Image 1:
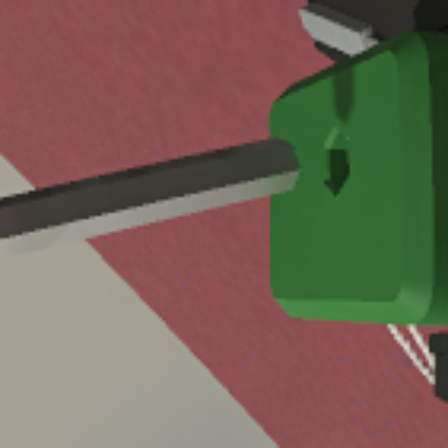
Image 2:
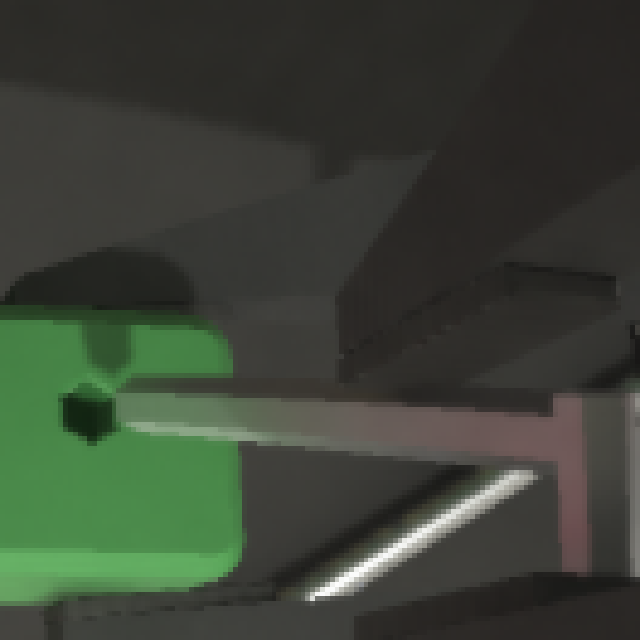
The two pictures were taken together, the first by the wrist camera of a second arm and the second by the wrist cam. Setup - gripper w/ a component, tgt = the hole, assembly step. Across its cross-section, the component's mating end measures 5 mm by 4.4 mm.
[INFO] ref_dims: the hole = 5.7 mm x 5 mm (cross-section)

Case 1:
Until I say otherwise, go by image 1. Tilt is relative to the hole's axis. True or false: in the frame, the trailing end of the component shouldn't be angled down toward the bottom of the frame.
True
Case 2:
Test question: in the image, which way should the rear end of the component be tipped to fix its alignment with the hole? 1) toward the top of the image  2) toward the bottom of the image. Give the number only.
1
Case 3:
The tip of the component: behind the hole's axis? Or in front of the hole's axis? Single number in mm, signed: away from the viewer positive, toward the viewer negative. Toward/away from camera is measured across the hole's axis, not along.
-2.5
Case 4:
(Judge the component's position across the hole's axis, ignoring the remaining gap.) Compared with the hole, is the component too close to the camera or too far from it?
Too close
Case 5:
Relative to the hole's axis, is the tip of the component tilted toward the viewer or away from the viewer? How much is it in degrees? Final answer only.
8.2 degrees away
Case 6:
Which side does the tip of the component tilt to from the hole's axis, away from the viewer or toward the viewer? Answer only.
away
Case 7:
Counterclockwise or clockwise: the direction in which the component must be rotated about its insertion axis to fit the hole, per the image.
clockwise
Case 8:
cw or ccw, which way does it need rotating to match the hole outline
cw
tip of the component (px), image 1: (287, 162)
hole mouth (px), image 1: (335, 160)
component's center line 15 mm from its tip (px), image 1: (139, 195)
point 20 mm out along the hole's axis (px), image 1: (131, 150)
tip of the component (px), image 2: (136, 403)
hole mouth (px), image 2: (89, 409)
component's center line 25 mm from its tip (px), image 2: (279, 411)
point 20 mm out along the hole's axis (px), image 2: (164, 352)
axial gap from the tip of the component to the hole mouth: 5.9 mm
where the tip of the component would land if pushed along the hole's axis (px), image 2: (115, 418)
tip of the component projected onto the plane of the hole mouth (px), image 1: (346, 166)
